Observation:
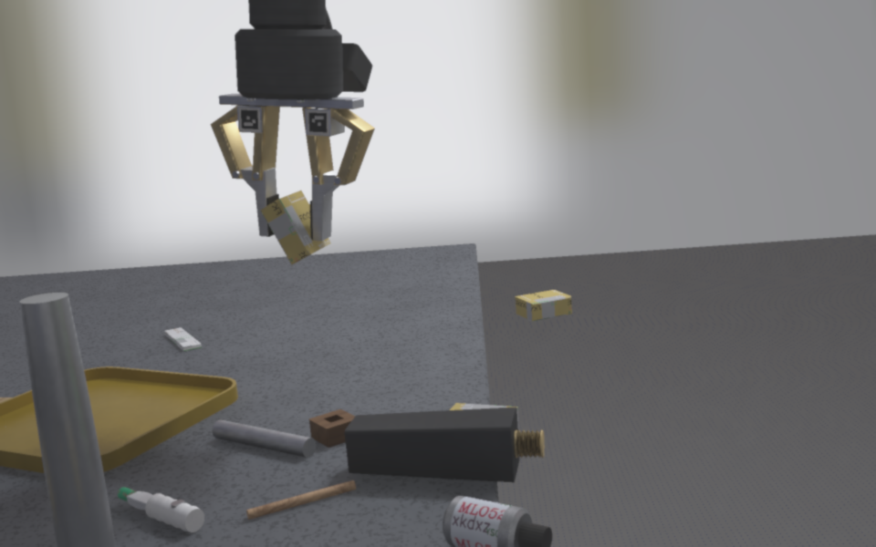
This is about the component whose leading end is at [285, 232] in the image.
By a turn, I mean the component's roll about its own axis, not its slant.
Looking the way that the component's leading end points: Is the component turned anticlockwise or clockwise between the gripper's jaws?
Clockwise
